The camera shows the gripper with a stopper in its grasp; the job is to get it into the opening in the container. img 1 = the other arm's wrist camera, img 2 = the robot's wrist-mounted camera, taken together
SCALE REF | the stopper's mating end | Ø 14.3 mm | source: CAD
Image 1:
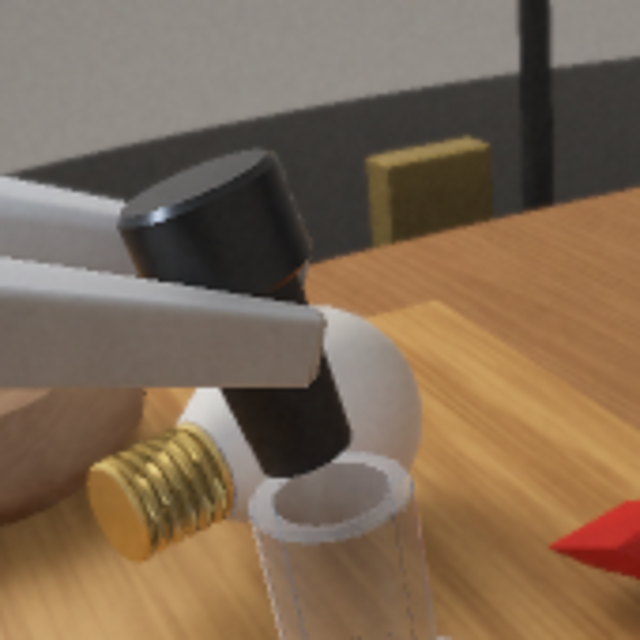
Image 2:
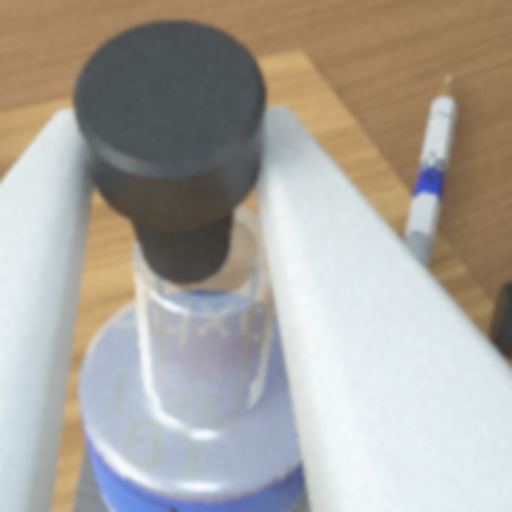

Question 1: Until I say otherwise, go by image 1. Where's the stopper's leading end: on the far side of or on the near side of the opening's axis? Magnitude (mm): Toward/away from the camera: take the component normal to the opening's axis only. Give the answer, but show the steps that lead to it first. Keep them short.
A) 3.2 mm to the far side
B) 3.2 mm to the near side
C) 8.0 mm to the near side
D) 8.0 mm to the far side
Image 1: tip at (306, 450), opening at (330, 492)
Image 2: tip at (185, 244), opening at (207, 253)
Let g be the gap along the axis, d the offset away from image 1's camera, and s the offset to the right in image 1
s ≈ -1.9 mm
In image 1 it looks 5.8 mm out along the axis: 0.86 g + 0.51 d = 5.8
In image 2 it looks -3.1 mm across the axis (right is positive): -1.0 d - 0.06 s = -3.1
Solving: g = 4.8 mm, d = 3.2 mm
=> A
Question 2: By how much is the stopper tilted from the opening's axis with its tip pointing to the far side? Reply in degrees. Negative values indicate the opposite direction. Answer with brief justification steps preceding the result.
If it were straight, the stopper would be seen about 62° from end-on
It's seen about 65° from end-on
Its rear end leans 65 - 62 = 3° to the far side, so its tip points to the near side
=> -3
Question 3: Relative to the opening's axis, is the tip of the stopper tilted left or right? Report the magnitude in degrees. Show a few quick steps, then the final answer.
Tip at (306, 450)
30 mm back along its center line: (214, 234)
If it were straight, that would be at (262, 224)
The difference has a component of 49.5 px left
At about 8.69 px/mm, that's 49.5 / 8.69 = 5.7 mm
Its rear end leans asin(5.7 / 30) = 11° that way, so its tip points right
=> Right, 11°
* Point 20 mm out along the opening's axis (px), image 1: (302, 348)
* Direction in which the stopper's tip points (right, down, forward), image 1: [0.31, 0.82, 0.48]
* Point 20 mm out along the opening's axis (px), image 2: (210, 160)
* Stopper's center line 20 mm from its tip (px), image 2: (177, 171)
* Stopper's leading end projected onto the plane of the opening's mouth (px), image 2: (185, 264)
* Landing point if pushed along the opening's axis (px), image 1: (313, 483)
